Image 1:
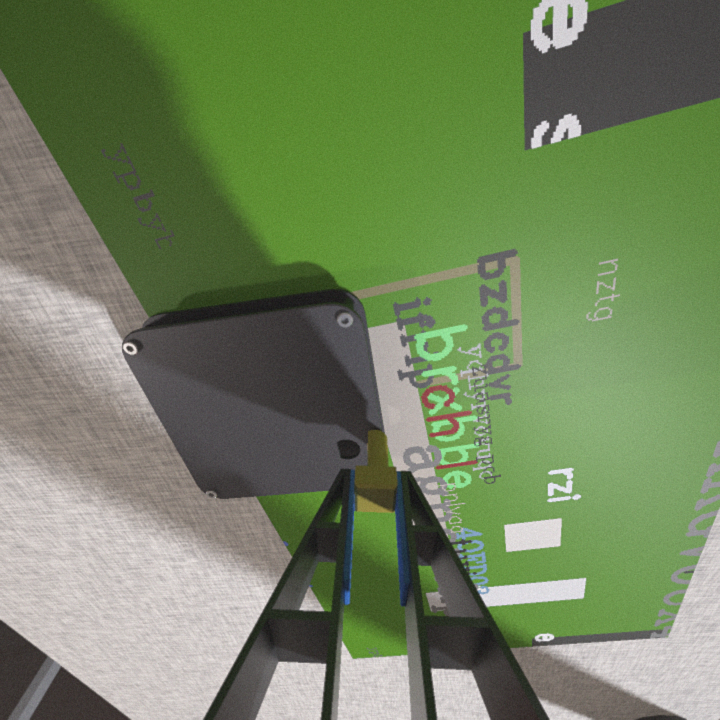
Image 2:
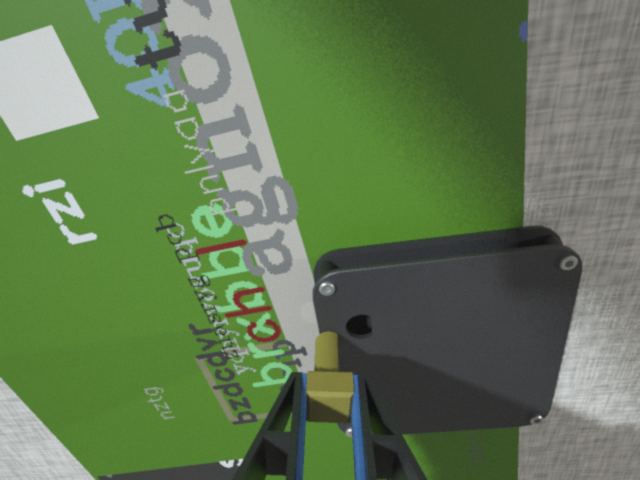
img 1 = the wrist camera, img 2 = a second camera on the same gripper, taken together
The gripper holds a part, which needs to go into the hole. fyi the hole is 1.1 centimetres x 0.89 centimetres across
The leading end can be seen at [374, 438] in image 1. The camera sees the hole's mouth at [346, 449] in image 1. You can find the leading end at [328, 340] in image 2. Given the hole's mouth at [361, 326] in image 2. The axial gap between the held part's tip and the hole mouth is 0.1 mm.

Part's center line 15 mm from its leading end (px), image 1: [375, 467]
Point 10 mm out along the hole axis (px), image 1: [345, 469]
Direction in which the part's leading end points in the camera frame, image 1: [0.03, -0.52, 0.86]
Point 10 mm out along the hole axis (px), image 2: [363, 347]
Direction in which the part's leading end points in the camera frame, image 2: [0.03, -0.52, 0.86]
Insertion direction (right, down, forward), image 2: [0.03, -0.52, 0.86]
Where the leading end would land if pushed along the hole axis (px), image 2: [328, 340]
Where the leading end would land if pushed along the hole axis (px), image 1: [374, 437]

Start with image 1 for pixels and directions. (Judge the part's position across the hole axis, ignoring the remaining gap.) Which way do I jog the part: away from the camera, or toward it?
away

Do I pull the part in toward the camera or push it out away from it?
Push it out away from the camera, 7 mm.

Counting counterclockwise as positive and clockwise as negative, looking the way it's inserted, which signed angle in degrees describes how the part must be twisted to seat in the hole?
10°

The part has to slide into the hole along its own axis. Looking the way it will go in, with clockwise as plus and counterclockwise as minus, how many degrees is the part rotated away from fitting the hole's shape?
+10°
